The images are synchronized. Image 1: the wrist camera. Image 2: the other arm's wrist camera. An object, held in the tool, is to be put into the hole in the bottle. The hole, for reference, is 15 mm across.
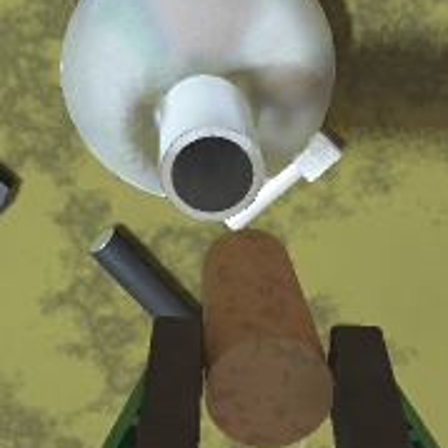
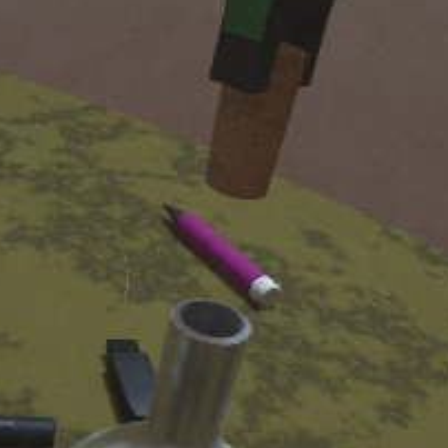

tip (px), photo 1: (246, 268)
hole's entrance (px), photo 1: (212, 174)
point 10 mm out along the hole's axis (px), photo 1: (215, 197)
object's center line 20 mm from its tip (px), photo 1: (260, 343)
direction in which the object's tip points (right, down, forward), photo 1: [0.00, -0.29, 0.96]
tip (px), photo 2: (235, 186)
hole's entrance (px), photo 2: (211, 318)
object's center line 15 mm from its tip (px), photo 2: (251, 118)
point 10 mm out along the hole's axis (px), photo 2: (221, 281)
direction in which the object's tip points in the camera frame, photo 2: [-0.15, 0.77, 0.62]
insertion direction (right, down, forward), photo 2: [-0.15, 0.77, 0.62]
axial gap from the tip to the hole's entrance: 34.3 mm
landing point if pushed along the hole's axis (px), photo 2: (202, 323)
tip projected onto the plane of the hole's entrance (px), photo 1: (230, 178)

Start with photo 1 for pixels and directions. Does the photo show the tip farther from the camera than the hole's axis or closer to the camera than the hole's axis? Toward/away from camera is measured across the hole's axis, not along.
farther

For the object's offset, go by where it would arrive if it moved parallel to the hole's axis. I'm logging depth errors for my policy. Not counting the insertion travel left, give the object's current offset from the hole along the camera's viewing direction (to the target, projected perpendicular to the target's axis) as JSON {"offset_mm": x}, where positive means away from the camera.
{"offset_mm": 1.2}

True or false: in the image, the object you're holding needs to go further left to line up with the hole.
True

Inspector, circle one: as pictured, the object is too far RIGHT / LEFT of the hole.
Right
